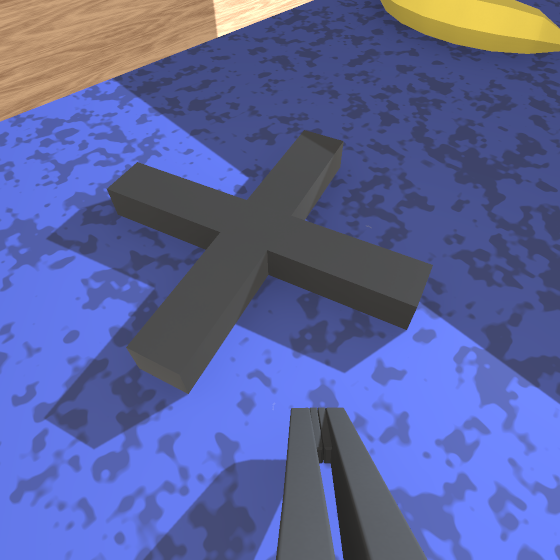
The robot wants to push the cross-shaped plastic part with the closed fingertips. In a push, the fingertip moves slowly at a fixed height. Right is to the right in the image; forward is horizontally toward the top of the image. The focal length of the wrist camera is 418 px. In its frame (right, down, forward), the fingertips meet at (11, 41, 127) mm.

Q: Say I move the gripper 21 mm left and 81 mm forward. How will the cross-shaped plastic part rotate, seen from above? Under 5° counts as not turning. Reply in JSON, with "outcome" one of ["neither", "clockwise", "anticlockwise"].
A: {"outcome": "neither"}

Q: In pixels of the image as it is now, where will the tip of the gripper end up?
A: (257, 223)

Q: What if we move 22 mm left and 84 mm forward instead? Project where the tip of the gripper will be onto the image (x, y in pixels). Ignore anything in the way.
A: (255, 219)
